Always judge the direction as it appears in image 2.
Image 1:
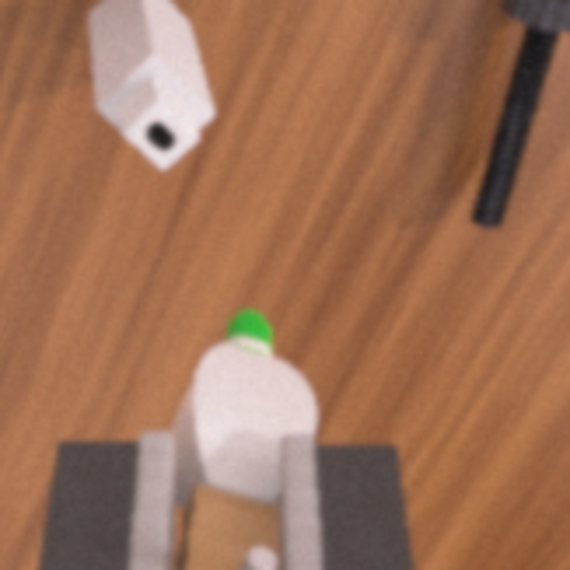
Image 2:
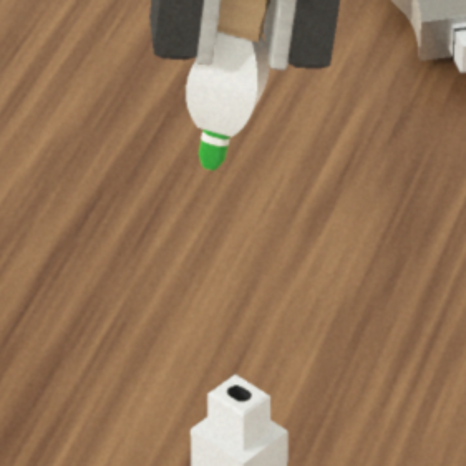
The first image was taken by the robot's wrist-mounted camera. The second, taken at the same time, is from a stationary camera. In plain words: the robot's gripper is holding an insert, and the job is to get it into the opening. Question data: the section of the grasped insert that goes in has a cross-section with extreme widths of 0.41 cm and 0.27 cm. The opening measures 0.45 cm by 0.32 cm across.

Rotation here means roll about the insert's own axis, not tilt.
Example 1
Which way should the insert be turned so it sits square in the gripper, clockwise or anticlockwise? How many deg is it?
Anticlockwise, 18 deg
